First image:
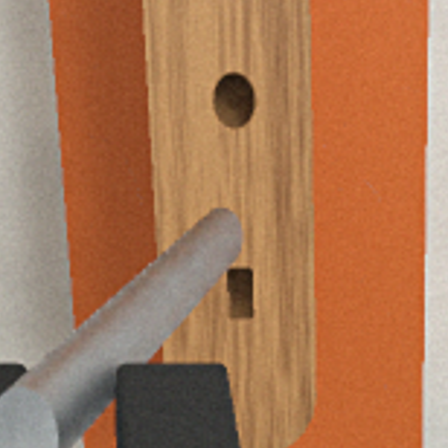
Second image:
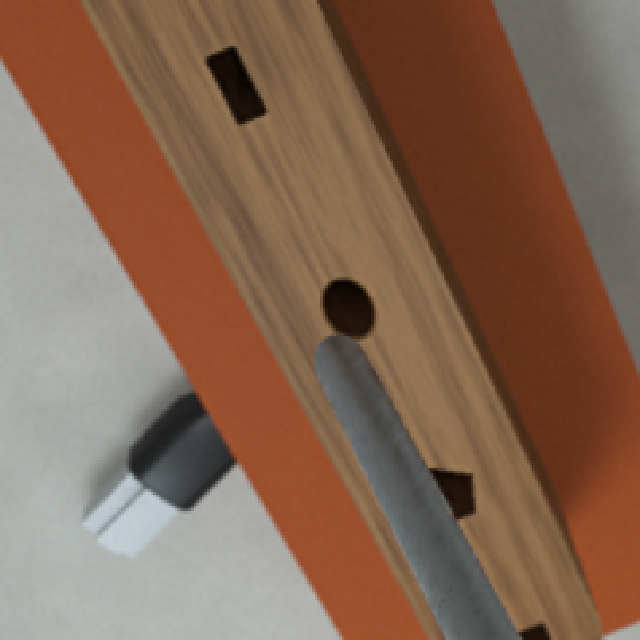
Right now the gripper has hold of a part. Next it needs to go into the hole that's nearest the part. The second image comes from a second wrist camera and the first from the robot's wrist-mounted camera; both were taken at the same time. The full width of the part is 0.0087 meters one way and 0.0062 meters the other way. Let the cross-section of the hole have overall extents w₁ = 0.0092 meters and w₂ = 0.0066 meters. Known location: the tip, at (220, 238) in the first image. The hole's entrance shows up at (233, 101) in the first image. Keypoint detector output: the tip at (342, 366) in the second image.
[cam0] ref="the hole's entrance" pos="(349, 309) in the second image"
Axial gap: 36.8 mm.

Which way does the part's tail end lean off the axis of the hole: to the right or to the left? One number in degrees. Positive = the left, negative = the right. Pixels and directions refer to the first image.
10
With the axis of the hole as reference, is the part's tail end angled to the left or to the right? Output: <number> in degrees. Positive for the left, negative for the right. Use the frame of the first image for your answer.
10
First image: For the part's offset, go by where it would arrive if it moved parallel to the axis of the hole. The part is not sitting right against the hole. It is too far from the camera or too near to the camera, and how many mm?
Too far from the camera, by 9.6 mm.
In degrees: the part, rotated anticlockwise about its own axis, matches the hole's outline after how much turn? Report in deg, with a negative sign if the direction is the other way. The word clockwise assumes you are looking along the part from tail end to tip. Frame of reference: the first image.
5
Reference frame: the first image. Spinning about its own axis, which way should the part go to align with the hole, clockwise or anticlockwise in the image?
It should go anticlockwise.
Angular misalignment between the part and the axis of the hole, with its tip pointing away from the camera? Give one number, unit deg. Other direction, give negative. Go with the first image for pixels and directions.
8
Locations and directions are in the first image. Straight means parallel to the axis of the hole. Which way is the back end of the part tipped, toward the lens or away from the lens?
Toward the lens
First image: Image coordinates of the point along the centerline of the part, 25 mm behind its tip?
(181, 277)
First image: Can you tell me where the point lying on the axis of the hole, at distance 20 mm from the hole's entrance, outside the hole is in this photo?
(229, 136)
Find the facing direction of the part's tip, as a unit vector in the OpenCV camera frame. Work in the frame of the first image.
[0.28, -0.20, 0.94]
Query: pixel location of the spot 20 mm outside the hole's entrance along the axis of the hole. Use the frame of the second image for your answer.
(359, 373)
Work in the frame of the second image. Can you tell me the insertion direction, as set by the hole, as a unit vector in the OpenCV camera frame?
[-0.18, -0.54, 0.82]
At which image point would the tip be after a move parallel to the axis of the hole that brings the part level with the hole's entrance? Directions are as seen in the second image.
(325, 245)
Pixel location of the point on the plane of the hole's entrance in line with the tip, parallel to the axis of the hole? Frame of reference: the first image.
(229, 159)
